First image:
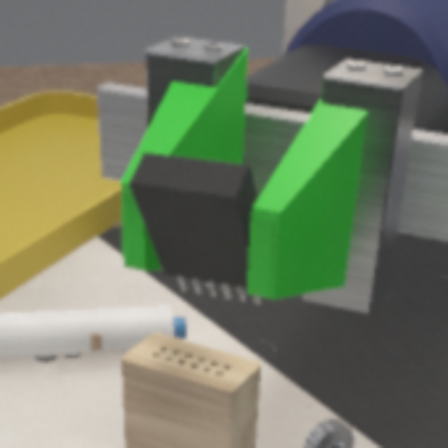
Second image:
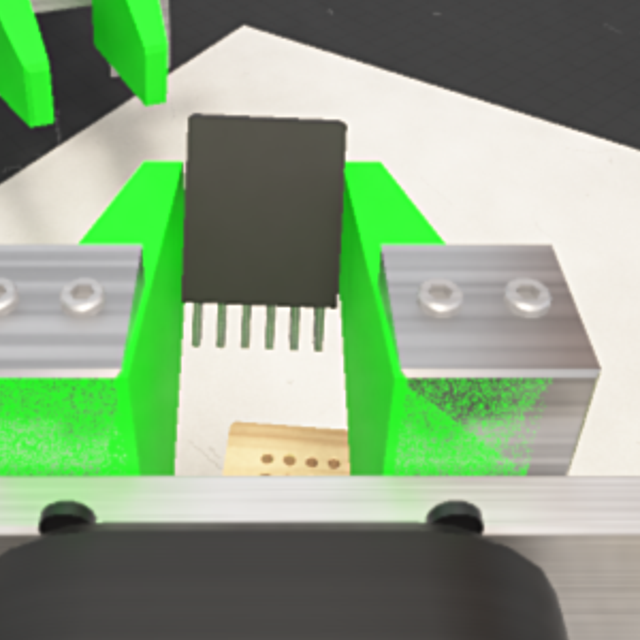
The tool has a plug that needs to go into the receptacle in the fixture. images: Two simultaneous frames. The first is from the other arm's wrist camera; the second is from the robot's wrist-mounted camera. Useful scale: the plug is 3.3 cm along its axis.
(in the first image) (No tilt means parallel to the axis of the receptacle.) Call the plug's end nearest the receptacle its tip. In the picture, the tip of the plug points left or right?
right

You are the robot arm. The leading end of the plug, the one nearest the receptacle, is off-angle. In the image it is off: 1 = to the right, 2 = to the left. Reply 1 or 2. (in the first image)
1

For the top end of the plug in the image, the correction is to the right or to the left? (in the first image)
right

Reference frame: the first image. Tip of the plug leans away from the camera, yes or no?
Yes

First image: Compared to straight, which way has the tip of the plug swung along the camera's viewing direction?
Away from the camera

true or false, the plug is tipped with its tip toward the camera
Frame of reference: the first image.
false

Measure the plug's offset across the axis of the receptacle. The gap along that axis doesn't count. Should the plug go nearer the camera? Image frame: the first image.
No

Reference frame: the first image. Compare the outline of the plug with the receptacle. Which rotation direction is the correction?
Clockwise

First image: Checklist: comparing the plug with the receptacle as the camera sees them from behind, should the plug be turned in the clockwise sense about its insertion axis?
Yes

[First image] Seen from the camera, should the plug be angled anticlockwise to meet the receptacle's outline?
No

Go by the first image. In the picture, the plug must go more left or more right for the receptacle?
More left

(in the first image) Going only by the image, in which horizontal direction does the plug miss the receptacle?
Rightward
